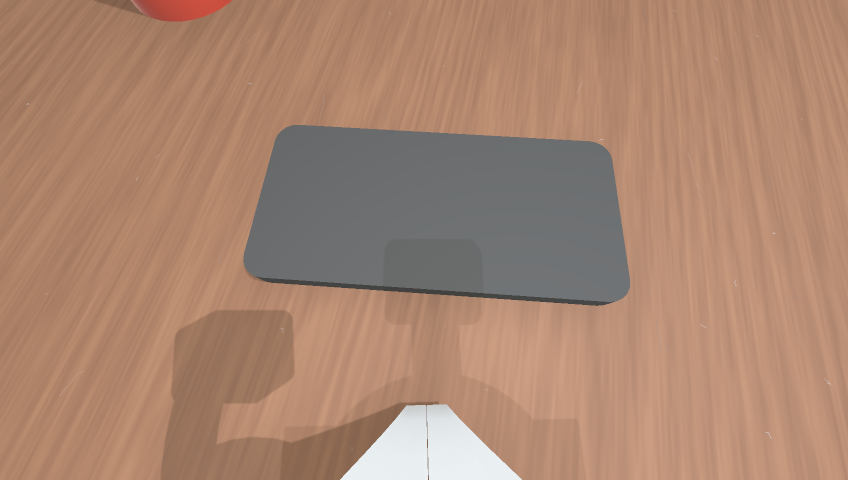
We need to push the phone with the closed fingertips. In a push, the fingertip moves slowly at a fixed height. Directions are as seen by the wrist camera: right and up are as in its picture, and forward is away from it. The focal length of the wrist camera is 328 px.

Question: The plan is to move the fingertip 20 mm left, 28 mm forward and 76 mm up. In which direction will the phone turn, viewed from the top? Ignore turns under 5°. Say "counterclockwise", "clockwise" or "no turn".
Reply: clockwise

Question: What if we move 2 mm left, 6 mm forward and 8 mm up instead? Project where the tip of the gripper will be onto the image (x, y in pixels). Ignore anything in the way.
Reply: [420, 380]

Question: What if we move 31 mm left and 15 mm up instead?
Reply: [338, 368]

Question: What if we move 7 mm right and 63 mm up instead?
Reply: [446, 231]
